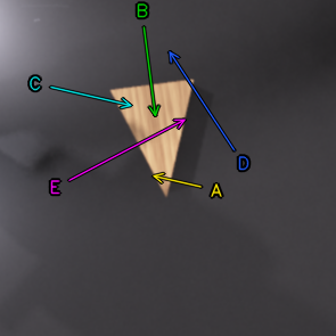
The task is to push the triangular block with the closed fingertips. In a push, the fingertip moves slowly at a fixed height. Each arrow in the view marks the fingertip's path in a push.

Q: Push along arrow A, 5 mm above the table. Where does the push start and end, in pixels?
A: From [201, 186] to [153, 176]

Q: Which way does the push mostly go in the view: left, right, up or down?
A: left

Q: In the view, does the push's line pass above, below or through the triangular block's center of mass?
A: Below it

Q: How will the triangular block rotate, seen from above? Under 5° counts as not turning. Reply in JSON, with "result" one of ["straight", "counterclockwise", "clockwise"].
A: {"result": "clockwise"}
